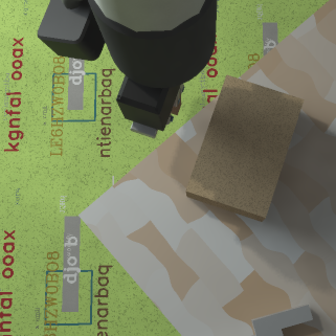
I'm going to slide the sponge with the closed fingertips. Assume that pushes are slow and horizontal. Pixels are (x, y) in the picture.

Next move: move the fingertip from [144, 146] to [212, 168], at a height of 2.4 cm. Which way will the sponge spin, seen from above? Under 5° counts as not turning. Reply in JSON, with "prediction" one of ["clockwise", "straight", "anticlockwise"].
{"prediction": "anticlockwise"}
